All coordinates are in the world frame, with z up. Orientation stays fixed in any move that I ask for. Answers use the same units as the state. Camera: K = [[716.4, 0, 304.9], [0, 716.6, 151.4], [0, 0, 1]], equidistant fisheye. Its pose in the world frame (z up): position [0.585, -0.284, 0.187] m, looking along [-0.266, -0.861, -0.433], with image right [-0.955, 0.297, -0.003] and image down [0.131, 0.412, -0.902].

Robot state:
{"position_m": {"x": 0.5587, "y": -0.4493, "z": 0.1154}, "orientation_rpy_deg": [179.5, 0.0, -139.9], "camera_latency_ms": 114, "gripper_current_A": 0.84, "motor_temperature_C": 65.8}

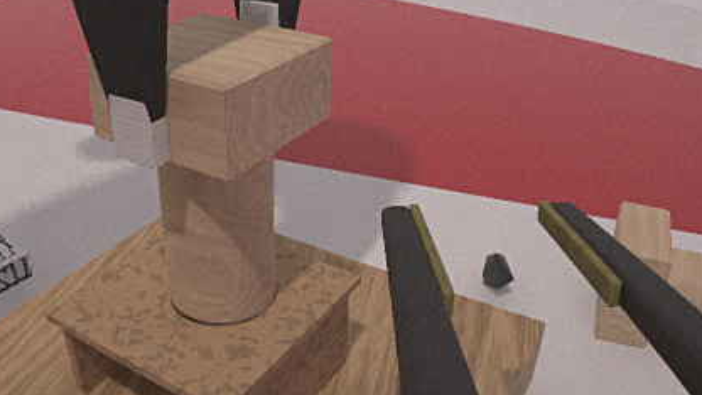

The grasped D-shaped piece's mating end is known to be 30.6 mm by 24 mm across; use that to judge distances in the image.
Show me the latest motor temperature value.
65.8 C
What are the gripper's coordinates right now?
{"x": 0.5587, "y": -0.4493, "z": 0.1154}
